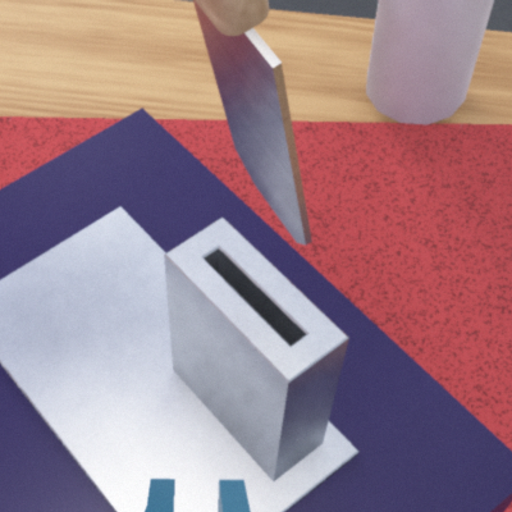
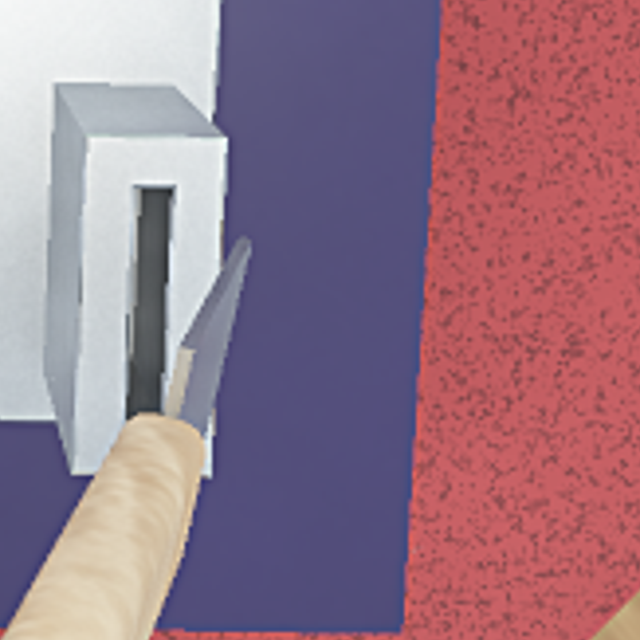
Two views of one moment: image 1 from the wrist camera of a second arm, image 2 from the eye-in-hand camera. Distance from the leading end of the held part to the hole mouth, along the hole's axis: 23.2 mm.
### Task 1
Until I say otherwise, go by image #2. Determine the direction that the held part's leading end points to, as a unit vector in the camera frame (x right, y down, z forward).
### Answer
[0.20, -0.17, 0.96]

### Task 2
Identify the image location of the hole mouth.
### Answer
(148, 308)

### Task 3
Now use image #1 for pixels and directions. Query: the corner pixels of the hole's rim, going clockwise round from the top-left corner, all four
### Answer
(203, 257), (218, 247), (306, 333), (290, 344)

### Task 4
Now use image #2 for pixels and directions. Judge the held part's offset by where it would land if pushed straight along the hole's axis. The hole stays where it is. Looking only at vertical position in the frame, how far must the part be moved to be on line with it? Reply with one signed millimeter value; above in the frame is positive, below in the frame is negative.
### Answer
-1 mm

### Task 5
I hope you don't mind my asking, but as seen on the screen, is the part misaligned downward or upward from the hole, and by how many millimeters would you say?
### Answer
Upward, 1 mm

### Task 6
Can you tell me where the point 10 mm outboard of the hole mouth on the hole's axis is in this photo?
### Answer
(157, 325)

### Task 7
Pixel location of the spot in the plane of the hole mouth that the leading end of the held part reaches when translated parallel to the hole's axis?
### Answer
(201, 298)

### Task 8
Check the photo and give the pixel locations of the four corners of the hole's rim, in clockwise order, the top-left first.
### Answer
(135, 188), (172, 189), (161, 427), (125, 426)

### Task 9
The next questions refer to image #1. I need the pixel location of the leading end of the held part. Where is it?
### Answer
(276, 212)

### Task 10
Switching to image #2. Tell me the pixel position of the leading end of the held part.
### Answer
(226, 338)

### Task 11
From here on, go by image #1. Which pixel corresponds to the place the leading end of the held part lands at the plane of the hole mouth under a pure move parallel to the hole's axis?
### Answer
(270, 275)

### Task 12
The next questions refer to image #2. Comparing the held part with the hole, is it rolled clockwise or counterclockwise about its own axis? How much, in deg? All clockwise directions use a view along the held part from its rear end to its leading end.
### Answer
10° clockwise

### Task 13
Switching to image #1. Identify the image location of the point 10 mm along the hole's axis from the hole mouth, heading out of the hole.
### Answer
(255, 269)

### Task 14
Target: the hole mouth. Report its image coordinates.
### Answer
(253, 294)

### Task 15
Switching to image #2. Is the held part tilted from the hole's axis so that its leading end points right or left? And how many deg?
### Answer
14° right

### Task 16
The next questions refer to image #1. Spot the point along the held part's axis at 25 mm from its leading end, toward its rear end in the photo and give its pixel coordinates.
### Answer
(261, 148)

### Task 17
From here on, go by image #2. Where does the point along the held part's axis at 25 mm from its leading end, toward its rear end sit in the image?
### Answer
(201, 389)

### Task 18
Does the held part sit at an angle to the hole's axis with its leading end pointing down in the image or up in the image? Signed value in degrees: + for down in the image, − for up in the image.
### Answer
0
